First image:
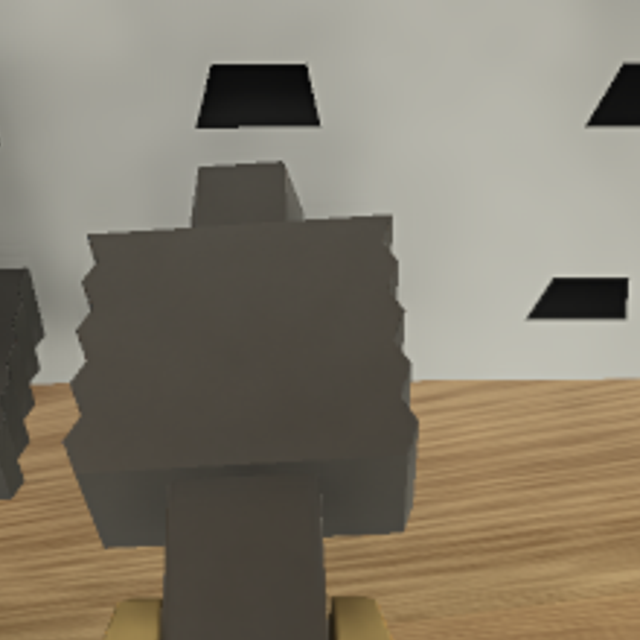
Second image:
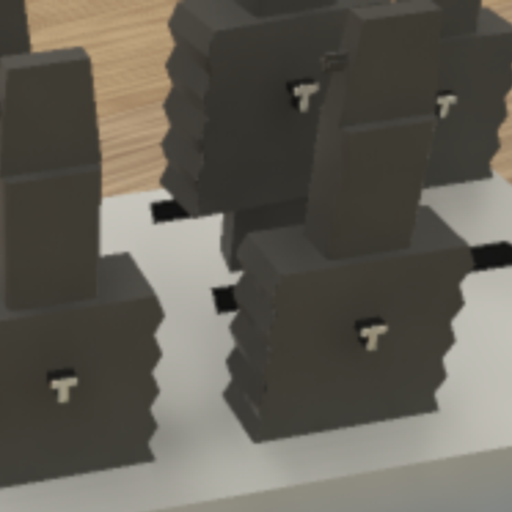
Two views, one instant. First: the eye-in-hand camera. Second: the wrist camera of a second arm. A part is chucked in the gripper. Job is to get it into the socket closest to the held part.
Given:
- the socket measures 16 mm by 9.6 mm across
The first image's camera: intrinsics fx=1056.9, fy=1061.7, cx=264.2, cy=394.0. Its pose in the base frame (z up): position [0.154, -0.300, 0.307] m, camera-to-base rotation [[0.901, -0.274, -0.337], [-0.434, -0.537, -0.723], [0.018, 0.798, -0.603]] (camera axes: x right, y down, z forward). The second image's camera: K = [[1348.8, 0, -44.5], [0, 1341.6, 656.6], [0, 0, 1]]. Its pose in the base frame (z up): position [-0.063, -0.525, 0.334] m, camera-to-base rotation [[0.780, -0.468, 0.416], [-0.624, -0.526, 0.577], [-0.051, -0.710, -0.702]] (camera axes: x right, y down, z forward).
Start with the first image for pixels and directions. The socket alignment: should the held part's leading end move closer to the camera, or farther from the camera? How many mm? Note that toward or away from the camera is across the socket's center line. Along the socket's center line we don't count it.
closer, 5.0 mm

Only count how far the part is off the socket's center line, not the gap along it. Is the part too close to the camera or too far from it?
Too far

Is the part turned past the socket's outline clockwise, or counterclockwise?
counterclockwise

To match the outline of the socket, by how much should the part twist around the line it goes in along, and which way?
Clockwise, 5°.

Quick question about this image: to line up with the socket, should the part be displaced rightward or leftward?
It should be displaced rightward.

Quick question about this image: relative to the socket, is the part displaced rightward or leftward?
It's displaced leftward.
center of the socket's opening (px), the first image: (258, 96)
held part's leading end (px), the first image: (244, 188)
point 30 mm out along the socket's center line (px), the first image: (262, 273)
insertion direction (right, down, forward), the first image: [-0.02, -0.80, 0.60]
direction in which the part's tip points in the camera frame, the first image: [-0.02, -0.80, 0.60]
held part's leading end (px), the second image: (254, 256)
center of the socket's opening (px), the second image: (248, 295)
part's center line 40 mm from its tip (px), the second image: (280, 30)
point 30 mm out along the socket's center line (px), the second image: (265, 142)
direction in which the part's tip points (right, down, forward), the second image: [0.05, 0.71, 0.70]
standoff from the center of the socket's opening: 11.0 mm
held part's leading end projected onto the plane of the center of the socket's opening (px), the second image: (248, 310)
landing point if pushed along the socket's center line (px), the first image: (243, 129)
